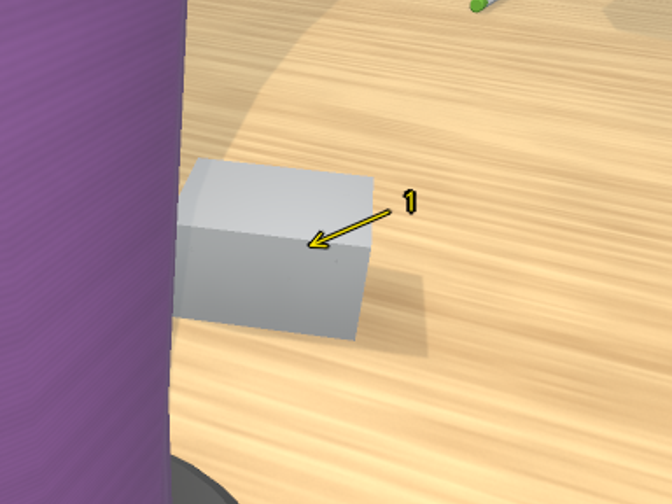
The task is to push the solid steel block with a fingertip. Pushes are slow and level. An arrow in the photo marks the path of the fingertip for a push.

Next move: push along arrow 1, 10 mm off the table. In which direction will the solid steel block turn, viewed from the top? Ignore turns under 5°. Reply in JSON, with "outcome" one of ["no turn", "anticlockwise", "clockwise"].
{"outcome": "clockwise"}
